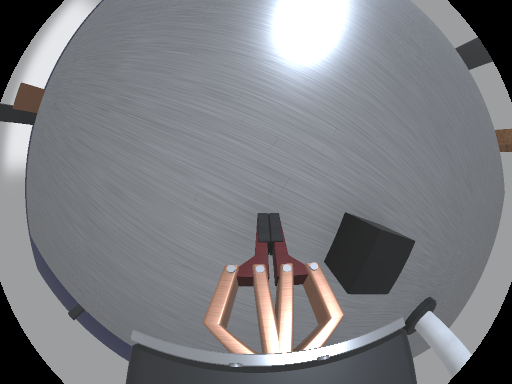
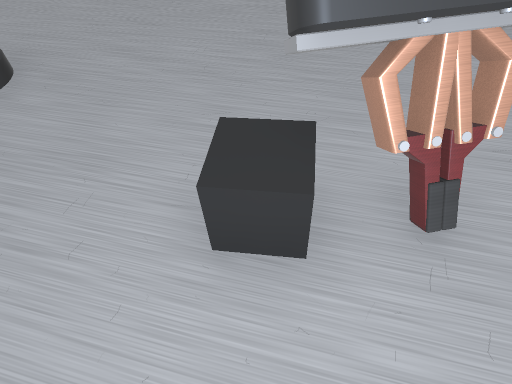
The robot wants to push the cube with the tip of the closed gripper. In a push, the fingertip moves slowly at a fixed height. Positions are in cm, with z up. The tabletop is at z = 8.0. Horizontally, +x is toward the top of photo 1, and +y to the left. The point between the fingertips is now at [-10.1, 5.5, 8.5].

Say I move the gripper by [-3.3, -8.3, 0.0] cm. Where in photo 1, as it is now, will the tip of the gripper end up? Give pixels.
[356, 251]

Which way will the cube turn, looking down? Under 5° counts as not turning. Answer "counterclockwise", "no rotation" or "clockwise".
counterclockwise

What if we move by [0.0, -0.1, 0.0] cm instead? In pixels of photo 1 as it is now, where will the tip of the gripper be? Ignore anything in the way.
[268, 220]

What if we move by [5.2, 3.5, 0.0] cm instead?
[220, 150]

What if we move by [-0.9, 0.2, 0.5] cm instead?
[265, 235]
